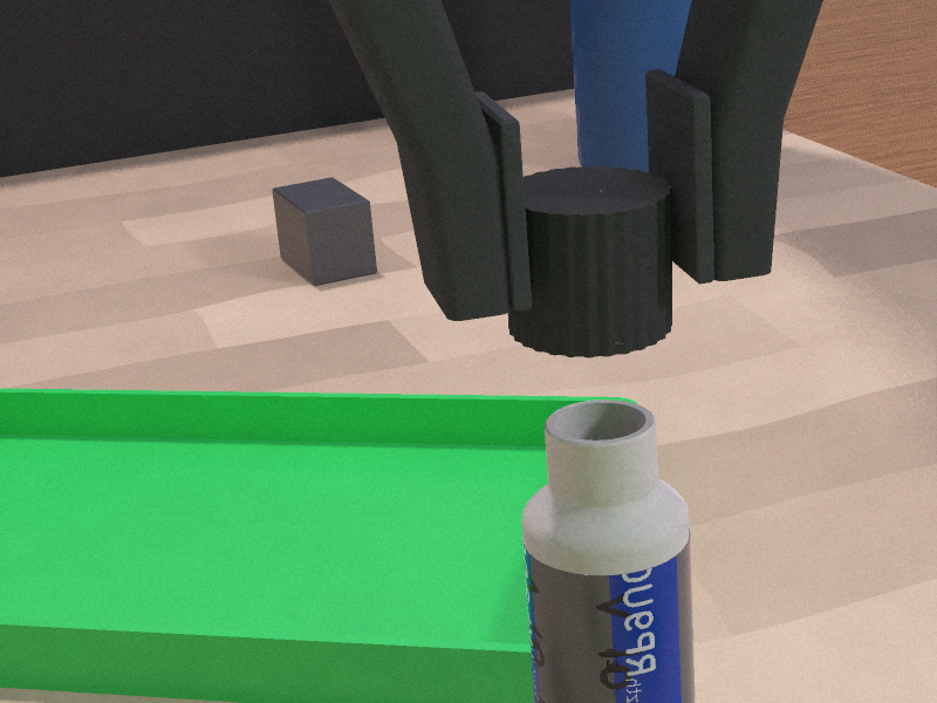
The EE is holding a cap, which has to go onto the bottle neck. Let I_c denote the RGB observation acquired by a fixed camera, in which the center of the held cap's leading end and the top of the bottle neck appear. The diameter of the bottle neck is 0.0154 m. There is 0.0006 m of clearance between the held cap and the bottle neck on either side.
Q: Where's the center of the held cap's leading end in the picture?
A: (589, 326)
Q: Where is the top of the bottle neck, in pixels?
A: (600, 421)
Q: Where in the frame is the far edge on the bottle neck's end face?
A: (598, 399)
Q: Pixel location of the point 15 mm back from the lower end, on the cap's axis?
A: (587, 220)
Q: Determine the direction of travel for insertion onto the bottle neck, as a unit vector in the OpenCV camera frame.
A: [0.08, 0.93, 0.36]
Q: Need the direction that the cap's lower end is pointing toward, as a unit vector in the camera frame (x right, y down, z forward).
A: [0.05, 0.92, 0.38]
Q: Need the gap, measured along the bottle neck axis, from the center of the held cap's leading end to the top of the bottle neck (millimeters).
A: 13.6 mm
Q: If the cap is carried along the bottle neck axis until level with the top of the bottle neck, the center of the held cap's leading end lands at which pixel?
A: (594, 417)
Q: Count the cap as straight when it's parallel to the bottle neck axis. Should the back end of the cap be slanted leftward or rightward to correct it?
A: It should be slanted leftward.
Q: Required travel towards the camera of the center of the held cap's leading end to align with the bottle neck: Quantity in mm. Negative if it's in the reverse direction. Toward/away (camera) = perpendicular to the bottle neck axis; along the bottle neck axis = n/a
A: 1.2
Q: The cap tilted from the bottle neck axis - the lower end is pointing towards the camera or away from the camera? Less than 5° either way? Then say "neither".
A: neither
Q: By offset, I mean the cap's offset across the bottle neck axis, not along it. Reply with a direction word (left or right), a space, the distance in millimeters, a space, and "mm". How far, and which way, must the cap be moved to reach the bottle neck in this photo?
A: right 0.7 mm
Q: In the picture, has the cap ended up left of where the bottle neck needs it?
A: Yes
